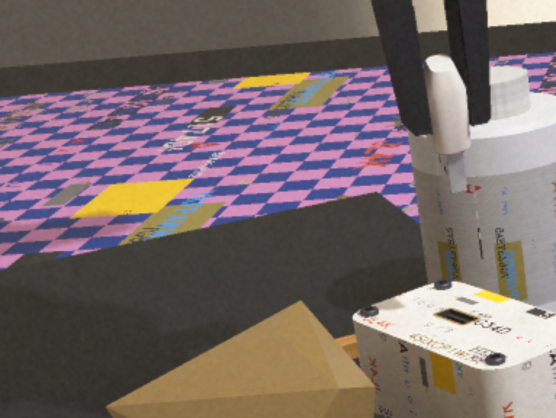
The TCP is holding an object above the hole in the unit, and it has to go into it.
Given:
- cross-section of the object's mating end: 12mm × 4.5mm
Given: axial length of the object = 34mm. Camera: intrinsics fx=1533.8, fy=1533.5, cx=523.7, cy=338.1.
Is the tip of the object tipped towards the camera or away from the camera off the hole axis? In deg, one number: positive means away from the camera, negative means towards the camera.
17
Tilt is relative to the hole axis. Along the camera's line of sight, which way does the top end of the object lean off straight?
Toward the camera
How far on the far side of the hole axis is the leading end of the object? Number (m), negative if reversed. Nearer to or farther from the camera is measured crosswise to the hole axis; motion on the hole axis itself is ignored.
-0.0011
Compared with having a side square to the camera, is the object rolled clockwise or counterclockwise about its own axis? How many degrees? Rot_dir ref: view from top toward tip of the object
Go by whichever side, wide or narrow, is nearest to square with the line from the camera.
counterclockwise, 12°
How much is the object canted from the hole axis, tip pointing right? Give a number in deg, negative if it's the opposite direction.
-1
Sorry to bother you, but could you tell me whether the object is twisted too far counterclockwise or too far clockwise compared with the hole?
Clockwise
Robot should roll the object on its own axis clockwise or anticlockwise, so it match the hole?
anticlockwise
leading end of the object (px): [453, 180]
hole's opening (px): [456, 316]
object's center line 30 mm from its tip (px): [441, 78]
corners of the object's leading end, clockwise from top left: [438, 171], [455, 167], [467, 190], [450, 194]
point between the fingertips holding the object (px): [446, 126]
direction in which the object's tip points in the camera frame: [0.06, 0.78, 0.62]
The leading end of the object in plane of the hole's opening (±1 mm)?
no
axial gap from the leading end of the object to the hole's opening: 0.0379 m
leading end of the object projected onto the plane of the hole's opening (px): [470, 316]
